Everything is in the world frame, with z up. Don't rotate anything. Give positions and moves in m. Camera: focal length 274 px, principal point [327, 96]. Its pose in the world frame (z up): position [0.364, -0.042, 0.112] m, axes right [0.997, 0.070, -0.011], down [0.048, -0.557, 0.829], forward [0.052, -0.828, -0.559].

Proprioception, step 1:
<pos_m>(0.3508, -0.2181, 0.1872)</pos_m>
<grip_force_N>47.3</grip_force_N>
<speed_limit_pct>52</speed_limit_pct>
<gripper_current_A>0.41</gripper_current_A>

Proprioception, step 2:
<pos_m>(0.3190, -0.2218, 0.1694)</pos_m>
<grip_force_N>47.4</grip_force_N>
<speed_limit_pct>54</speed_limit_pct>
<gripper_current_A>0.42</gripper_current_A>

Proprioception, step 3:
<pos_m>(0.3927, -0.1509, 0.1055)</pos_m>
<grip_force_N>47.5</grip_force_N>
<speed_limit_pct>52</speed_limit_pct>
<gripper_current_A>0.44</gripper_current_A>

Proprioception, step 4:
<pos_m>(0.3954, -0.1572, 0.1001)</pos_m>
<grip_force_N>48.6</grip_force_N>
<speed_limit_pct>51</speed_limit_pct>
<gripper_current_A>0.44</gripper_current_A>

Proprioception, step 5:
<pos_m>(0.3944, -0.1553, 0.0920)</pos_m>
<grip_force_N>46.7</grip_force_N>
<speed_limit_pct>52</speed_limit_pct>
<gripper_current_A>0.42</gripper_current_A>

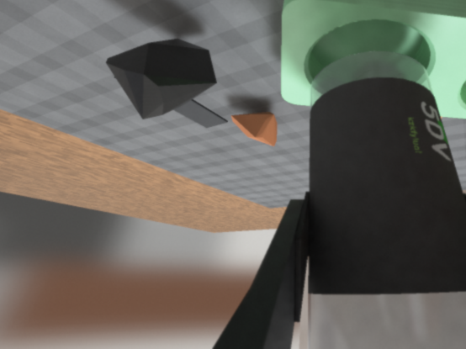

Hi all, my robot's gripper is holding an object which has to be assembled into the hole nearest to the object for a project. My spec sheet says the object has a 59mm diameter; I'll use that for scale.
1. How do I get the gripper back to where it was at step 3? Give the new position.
(0.3927, -0.1509, 0.1055)

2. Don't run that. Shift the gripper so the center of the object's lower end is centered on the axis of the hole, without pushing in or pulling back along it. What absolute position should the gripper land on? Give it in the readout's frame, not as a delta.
(0.3935, -0.1477, 0.0920)
